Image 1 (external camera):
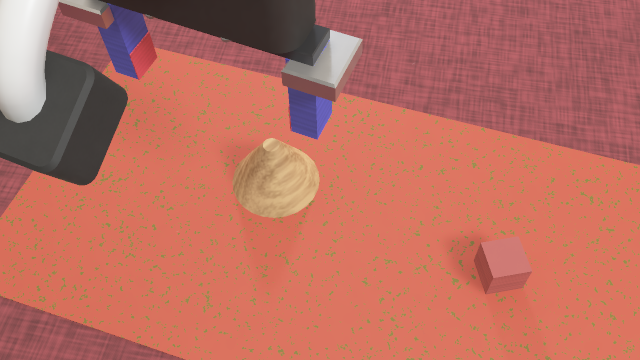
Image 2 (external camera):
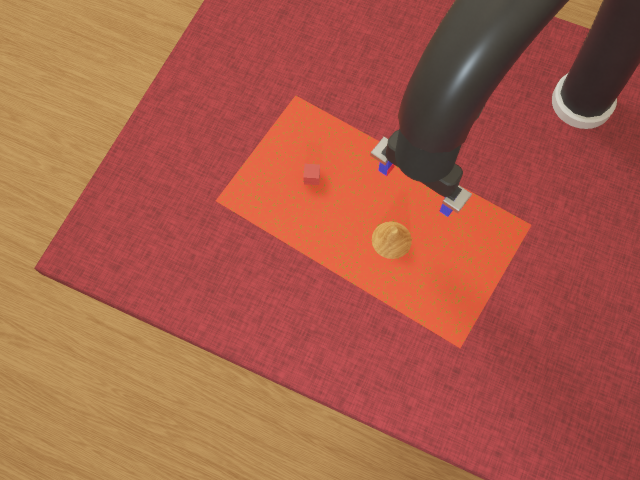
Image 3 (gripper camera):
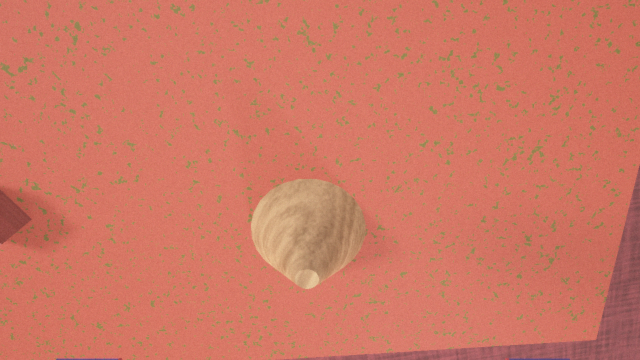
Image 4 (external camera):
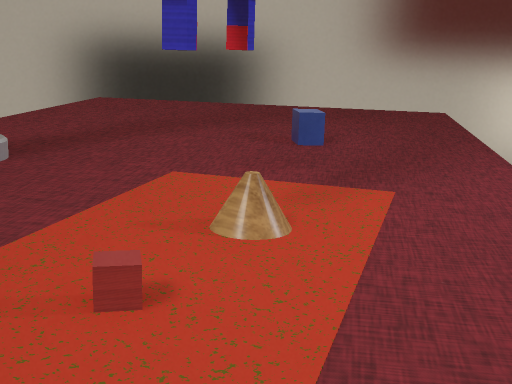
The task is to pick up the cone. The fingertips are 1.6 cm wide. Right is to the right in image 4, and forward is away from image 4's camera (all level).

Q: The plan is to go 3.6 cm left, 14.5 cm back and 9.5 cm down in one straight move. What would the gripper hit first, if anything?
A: Nothing
